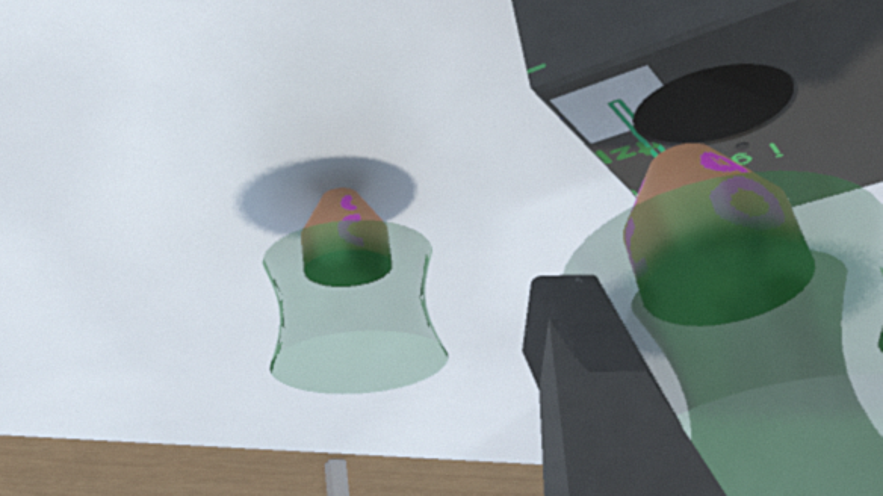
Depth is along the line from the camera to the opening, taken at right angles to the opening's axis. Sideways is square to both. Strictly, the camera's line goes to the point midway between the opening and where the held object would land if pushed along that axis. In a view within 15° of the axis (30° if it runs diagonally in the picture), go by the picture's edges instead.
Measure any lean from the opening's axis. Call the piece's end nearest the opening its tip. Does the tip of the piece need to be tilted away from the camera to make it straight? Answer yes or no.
no
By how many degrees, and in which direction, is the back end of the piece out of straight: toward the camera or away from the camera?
7°, toward the camera
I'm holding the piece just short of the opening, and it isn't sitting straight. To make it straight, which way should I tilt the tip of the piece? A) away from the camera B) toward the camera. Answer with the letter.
B
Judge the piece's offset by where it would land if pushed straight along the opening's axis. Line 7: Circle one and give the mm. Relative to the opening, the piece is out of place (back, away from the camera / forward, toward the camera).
Forward, toward the camera, 8.6 mm
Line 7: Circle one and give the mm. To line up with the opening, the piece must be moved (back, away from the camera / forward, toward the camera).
Back, away from the camera, 8.6 mm
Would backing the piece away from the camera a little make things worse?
No
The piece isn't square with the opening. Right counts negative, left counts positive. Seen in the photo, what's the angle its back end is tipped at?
-3°
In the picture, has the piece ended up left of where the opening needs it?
Yes
